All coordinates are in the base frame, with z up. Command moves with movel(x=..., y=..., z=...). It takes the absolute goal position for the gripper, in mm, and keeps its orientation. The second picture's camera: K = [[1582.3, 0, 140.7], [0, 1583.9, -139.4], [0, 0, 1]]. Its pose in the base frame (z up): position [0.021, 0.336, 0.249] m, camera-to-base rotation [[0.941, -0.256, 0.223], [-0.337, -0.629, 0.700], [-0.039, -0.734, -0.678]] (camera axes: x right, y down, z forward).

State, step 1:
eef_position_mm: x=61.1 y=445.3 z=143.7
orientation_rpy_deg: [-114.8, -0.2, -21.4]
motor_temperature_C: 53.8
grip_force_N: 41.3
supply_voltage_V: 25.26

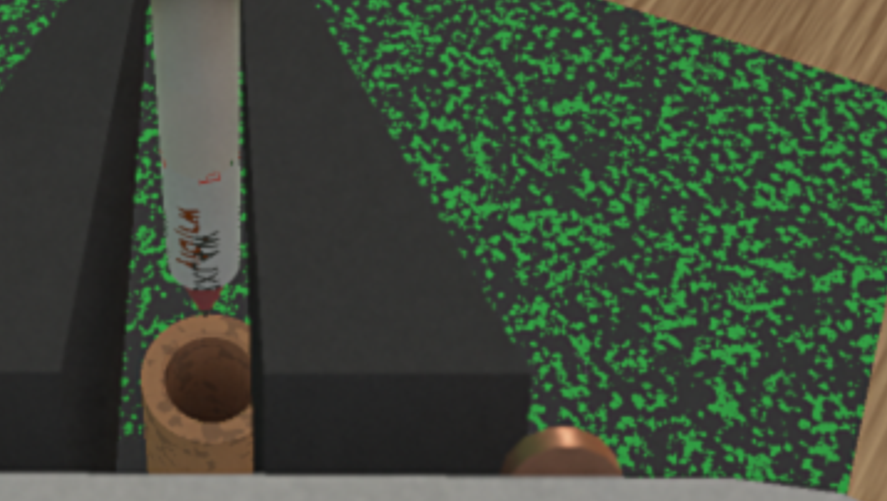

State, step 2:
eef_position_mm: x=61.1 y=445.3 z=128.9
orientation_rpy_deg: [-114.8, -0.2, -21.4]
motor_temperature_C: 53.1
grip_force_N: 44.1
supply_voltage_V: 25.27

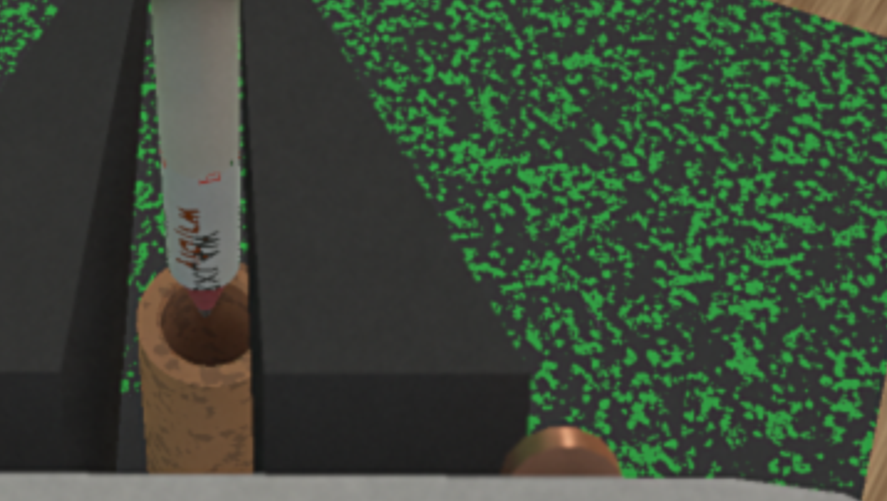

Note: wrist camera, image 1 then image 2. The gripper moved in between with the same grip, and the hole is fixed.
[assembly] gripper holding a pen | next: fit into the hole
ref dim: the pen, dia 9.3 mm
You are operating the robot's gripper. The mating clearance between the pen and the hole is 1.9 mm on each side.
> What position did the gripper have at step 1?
x=61.1 y=445.3 z=143.7
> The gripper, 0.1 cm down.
movel(x=61.1, y=445.3, z=127.9)
